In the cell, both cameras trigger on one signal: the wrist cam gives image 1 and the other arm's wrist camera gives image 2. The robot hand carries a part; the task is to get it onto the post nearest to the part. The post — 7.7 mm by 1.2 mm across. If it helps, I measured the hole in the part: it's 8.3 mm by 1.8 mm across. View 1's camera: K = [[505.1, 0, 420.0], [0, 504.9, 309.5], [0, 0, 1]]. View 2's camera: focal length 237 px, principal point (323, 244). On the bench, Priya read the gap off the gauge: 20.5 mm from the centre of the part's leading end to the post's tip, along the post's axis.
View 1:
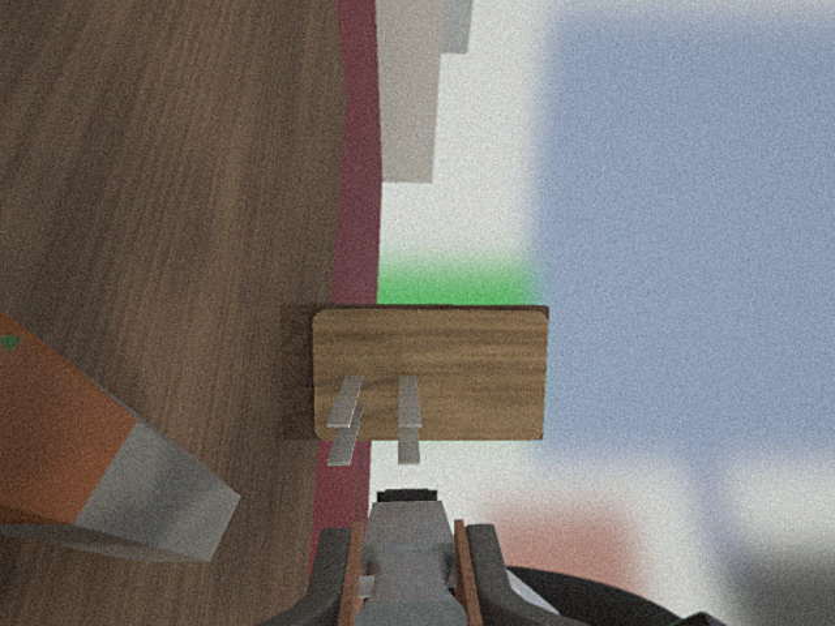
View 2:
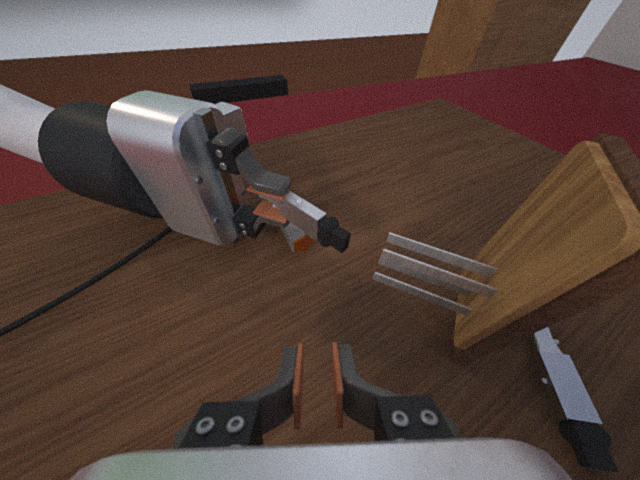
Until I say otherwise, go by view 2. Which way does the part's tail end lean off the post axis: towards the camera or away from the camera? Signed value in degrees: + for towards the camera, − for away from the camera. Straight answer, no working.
-10
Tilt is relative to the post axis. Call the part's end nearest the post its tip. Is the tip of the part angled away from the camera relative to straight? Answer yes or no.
no
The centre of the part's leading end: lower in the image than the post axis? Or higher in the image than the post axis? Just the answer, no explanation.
Lower
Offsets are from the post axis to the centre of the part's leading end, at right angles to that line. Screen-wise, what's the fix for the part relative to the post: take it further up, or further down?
Take it further up on the screen.
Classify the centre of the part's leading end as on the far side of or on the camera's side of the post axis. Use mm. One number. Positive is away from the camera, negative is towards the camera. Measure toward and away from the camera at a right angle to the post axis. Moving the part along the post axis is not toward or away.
-0.3
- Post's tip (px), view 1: (409, 463)
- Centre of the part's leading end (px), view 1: (406, 499)
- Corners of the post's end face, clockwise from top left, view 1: (397, 462), (420, 462), (420, 465), (397, 465)
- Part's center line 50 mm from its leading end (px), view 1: (408, 559)
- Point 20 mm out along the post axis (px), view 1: (409, 494)
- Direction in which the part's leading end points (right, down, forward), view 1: [-0.03, 0.14, 0.99]
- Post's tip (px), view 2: (381, 253)
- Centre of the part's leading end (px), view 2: (346, 243)
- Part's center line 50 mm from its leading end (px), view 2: (286, 204)
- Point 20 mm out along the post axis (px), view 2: (348, 241)
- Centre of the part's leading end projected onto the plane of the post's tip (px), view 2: (380, 256)
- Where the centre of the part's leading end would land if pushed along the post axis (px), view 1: (406, 468)
